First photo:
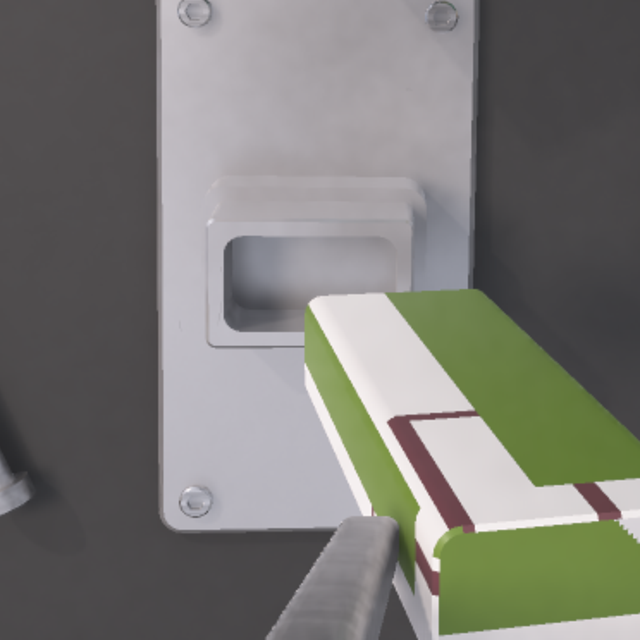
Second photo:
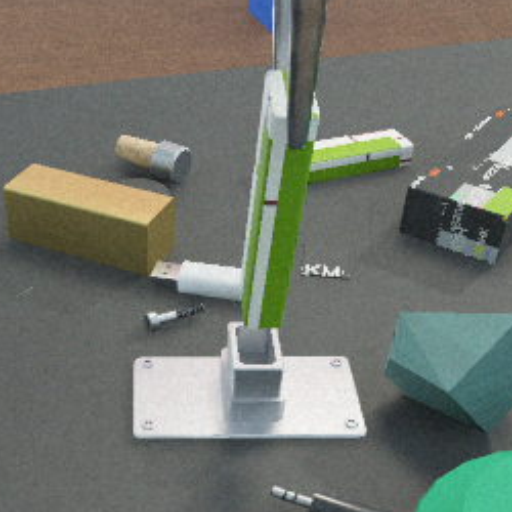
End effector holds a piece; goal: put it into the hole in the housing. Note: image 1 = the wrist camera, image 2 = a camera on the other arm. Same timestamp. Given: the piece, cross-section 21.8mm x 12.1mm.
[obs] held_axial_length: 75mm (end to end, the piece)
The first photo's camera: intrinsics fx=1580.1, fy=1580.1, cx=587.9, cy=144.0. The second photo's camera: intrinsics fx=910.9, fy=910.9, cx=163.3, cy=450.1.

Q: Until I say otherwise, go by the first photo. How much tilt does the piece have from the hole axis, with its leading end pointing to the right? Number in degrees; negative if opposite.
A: -9

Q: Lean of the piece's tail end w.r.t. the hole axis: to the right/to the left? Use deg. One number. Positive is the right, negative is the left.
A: 9

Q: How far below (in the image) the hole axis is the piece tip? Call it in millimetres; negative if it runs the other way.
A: 1.6

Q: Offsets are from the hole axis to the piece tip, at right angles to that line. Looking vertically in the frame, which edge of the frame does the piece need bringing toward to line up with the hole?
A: The top edge

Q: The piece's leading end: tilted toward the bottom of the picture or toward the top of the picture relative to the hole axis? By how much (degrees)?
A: Down, 1 degree

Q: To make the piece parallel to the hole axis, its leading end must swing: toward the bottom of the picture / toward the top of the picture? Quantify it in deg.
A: Up, 1 degree
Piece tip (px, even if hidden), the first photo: (397, 342)
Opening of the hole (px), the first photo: (310, 284)
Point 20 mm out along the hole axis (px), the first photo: (303, 322)
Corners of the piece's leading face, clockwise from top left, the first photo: (307, 299), (485, 290), (484, 383), (308, 394)
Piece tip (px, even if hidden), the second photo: (260, 305)
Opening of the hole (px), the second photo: (255, 344)
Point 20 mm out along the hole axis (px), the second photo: (259, 296)
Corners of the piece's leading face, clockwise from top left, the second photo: (240, 282), (274, 283), (280, 328), (245, 328)
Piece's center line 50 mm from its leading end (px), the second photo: (279, 175)
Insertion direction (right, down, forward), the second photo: [-0.01, 0.72, 0.69]
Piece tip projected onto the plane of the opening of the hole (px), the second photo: (254, 364)
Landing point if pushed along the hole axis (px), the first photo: (395, 293)
